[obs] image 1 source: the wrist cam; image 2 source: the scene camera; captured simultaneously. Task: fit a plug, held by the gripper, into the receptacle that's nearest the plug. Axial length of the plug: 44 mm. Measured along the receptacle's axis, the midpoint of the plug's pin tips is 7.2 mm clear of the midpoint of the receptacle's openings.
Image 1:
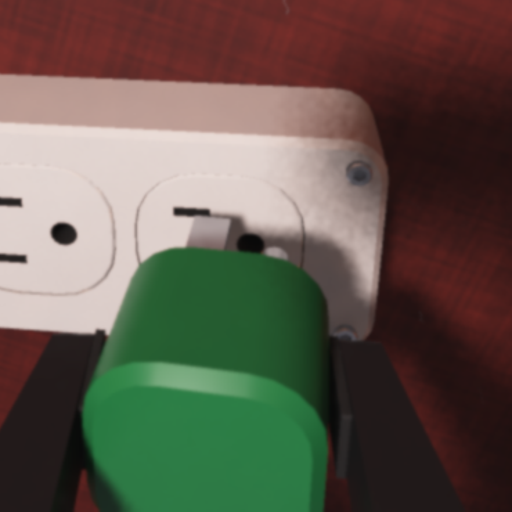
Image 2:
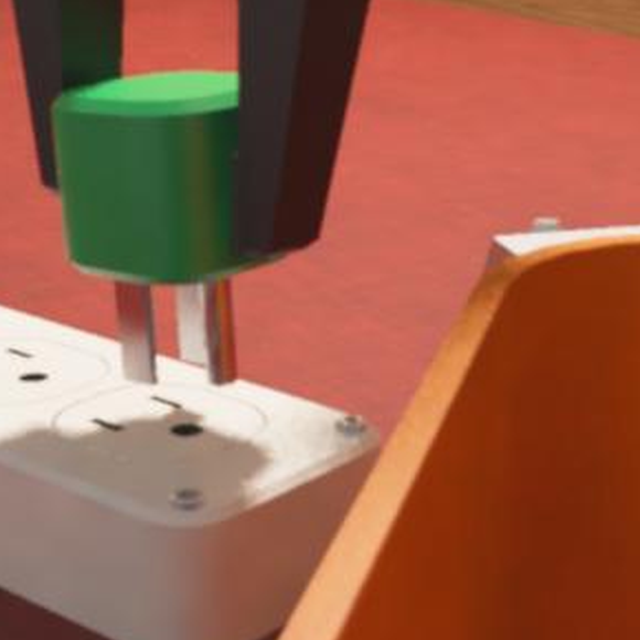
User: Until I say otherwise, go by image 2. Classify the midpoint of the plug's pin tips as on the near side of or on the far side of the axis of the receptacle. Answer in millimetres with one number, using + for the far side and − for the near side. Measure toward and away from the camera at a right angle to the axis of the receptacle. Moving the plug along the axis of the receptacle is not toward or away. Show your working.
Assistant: Image 2: tip at (194, 377), receptacle at (159, 420)
Image 1: tip at (241, 253), receptacle at (219, 243)
Let g be the gap along the axis, d the offset away from image 2's camera, and s the offset to the right in image 2
s ≈ 5.5 mm
In image 2 it looks 6.3 mm out along the axis: 0.93 g + 0.37 d = 6.3
In image 1 it looks 4.1 mm across the axis (right is positive): -0.77 d + 0.64 s = 4.1
Solving: g = 7.1 mm, d = -0.8 mm
Answer: -0.8

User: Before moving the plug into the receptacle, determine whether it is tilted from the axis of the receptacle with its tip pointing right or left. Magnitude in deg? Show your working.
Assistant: Tip at (194, 377)
30 mm back along its center line: (179, 183)
If it were straight, that would be at (189, 185)
The difference has a component of 10.3 px left
At about 6.84 px/mm, that's 10.3 / 6.84 = 1.5 mm
Its rear end leans asin(1.5 / 30) = 3° that way, so its tip points right
Answer: right, 3 degrees

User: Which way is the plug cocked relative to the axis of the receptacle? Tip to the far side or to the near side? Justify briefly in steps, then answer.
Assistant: If it were straight, the plug would be seen about 70° from end-on
It's seen about 73° from end-on
Its rear end leans 73 - 70 = 3° to the far side, so its tip points to the near side
Answer: near side
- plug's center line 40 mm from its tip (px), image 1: (205, 448)
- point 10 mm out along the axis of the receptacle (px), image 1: (214, 278)
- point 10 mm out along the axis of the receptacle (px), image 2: (157, 359)
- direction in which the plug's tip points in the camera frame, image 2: [0.05, 0.95, 0.30]
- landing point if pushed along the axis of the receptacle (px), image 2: (195, 421)
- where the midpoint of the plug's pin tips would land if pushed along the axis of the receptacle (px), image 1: (243, 229)
